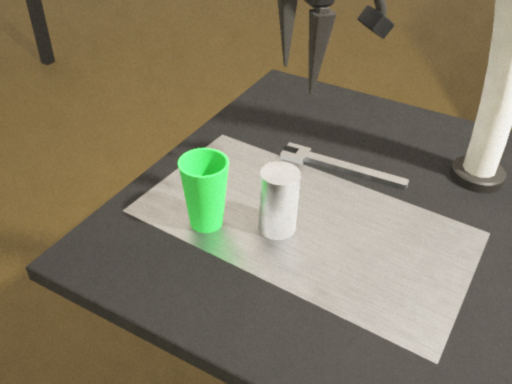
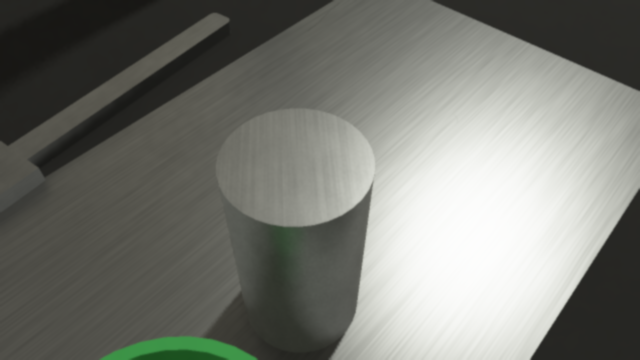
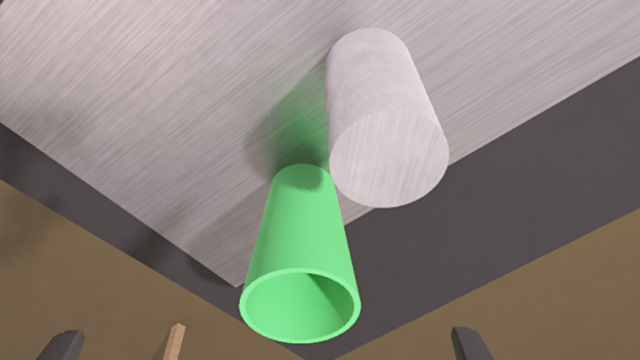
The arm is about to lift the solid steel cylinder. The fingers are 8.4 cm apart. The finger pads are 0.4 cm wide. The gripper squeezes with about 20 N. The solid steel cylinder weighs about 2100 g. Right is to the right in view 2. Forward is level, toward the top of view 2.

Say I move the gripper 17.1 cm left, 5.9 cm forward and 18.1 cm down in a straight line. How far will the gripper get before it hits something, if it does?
All the way
